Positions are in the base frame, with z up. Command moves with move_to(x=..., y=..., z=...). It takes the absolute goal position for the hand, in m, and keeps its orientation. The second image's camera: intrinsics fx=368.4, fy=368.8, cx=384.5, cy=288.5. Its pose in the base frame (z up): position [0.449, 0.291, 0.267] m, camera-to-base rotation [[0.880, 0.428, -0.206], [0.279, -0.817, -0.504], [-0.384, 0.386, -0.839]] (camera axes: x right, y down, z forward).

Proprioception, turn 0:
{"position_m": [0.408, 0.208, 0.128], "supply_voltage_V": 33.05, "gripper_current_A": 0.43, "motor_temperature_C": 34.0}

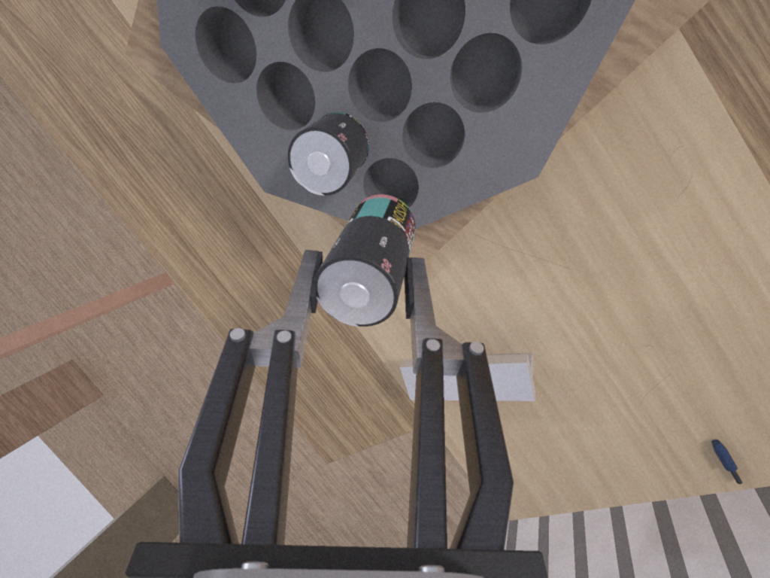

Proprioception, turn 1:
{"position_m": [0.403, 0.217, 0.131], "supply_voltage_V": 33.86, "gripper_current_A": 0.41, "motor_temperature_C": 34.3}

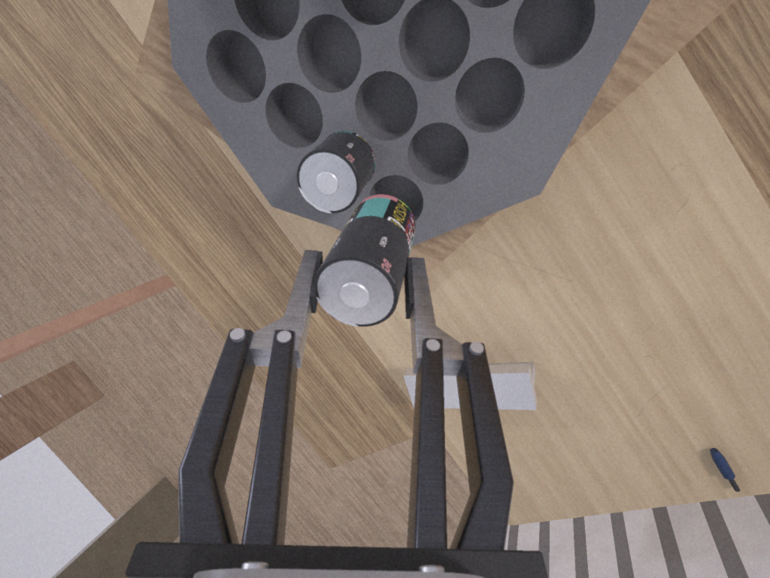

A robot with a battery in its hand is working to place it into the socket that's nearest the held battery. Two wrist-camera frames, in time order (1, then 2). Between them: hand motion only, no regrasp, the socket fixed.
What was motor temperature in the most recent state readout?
34.3 C
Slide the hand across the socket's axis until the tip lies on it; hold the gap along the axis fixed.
move_to(x=0.404, y=0.213, z=0.130)
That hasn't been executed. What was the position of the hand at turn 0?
[0.408, 0.208, 0.128]
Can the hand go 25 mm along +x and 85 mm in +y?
move_to(x=0.428, y=0.302, z=0.131)
